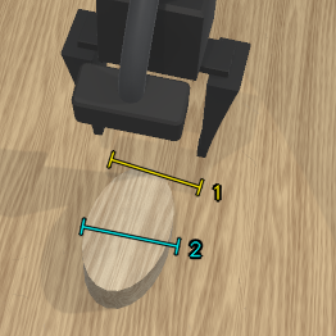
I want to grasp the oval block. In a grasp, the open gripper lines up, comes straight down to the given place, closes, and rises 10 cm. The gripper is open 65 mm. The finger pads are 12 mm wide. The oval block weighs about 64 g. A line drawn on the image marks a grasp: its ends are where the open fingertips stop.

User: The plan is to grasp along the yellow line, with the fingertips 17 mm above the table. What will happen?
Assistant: A finger catches its edge, and pushes it aside.
